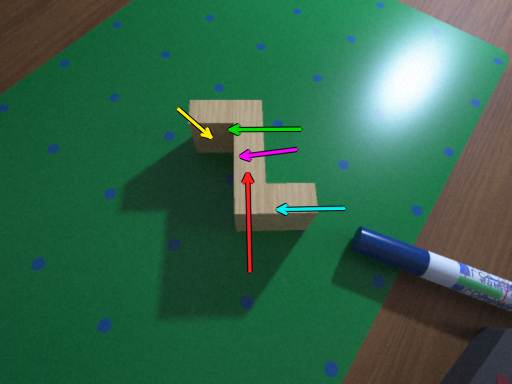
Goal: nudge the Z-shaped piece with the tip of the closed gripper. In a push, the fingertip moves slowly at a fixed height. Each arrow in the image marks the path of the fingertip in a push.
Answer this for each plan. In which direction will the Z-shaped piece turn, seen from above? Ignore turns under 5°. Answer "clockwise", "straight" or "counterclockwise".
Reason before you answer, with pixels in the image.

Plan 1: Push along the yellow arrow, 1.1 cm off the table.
Center of mass: [248, 165]
Path: [178, 109] to [210, 136]
The line of the push goes through the center of mass.
That leaves almost no lever to turn it.
Answer: straight
